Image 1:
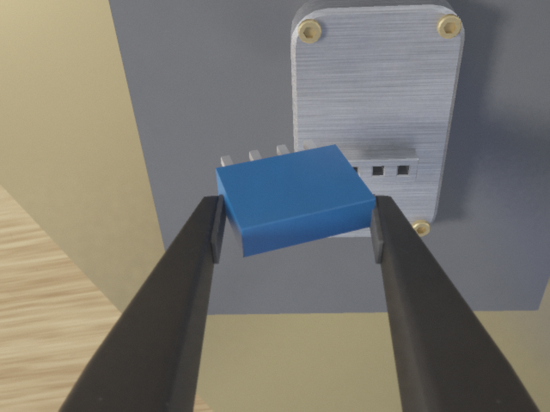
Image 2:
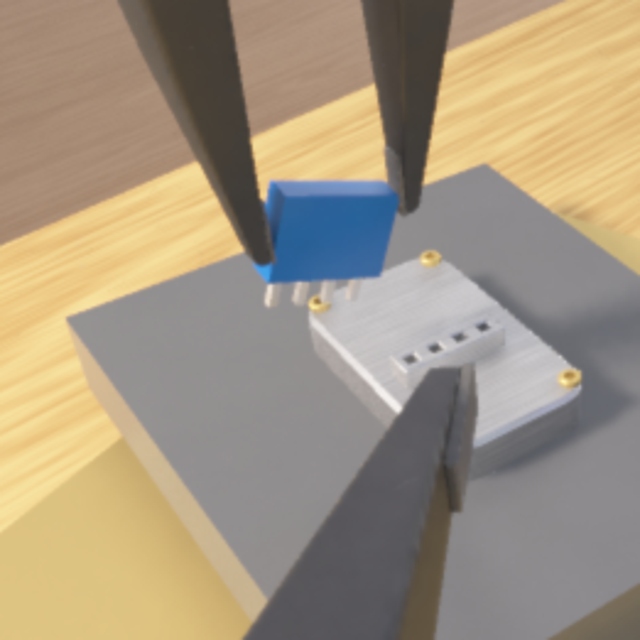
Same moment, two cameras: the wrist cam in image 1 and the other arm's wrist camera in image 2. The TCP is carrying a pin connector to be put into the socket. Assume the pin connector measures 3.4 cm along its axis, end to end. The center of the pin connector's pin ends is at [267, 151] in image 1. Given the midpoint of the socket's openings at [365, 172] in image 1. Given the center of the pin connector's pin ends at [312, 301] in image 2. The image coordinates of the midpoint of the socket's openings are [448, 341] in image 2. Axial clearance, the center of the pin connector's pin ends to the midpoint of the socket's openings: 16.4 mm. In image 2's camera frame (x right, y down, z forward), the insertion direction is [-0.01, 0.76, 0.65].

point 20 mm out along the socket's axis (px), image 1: [372, 210]
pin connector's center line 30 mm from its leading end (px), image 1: [304, 217]
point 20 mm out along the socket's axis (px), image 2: [442, 283]
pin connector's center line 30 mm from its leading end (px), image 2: [333, 202]
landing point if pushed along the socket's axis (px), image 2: [320, 348]
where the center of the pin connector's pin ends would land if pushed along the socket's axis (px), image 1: [269, 122]

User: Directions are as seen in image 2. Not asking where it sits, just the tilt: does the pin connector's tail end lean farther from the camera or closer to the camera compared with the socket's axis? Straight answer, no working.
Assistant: farther

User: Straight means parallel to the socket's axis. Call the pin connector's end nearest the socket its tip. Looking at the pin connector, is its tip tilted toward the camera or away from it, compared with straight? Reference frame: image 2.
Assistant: toward

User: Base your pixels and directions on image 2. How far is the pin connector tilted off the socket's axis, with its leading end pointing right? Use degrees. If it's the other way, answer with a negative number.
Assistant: -19

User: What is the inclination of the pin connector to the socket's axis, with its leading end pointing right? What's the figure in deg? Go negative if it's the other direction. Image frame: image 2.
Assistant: -19

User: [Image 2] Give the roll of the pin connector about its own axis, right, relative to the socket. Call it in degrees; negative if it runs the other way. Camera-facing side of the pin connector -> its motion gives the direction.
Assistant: -1

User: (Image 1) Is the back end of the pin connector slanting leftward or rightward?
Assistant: It slants rightward.

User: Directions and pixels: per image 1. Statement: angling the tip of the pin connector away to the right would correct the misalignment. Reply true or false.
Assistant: true

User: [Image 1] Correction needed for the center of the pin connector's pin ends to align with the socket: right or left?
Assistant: right

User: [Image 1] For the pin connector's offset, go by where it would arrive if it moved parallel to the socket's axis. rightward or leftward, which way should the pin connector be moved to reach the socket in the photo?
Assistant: rightward
